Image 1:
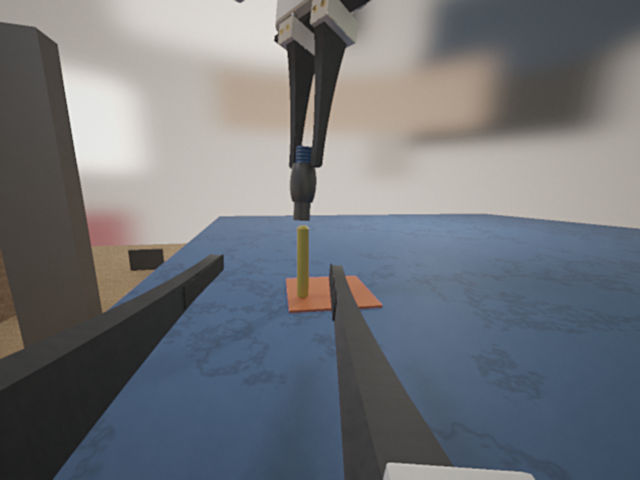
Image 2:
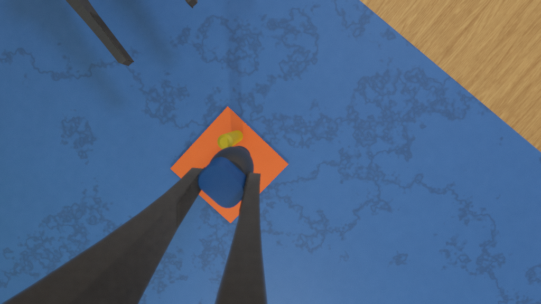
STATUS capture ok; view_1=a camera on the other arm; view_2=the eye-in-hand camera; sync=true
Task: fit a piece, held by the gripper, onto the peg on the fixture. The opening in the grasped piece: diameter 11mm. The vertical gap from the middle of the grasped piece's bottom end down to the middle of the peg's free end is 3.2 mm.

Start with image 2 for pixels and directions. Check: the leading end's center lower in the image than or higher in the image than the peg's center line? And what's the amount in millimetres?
9.7 mm lower

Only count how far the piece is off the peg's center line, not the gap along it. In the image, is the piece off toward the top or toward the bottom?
Bottom

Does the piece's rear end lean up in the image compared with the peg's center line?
no

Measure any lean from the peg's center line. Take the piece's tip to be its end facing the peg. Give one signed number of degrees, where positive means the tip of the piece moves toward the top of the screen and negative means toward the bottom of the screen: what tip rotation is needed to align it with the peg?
-4

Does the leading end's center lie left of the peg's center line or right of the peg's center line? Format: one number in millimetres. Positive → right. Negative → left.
10.1
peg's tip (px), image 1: (302, 225)
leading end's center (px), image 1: (301, 220)
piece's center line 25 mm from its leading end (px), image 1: (302, 192)
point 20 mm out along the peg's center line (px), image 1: (303, 202)
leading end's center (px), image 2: (239, 157)
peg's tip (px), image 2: (224, 142)
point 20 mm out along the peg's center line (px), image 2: (218, 145)
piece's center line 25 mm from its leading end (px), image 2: (233, 166)
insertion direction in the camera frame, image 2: [0.01, -0.12, 0.99]
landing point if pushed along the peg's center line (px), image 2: (239, 156)
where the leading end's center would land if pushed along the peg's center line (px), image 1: (301, 223)
